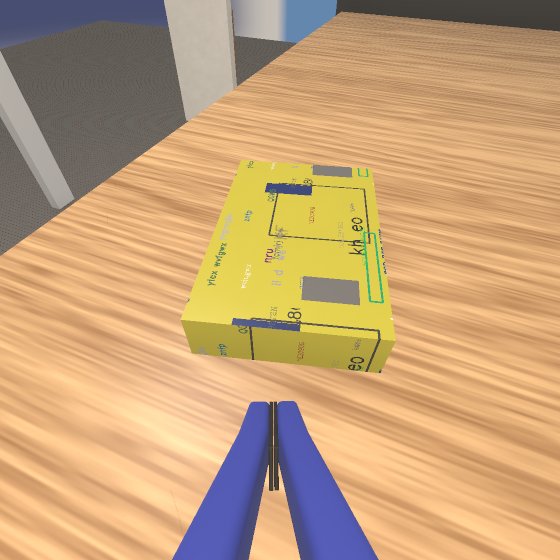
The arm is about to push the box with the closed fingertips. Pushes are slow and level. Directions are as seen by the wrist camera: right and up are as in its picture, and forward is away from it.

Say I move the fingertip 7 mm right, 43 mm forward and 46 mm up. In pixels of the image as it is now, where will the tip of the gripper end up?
(288, 286)

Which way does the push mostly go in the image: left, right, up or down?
up

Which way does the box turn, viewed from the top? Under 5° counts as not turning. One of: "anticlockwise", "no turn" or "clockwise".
no turn
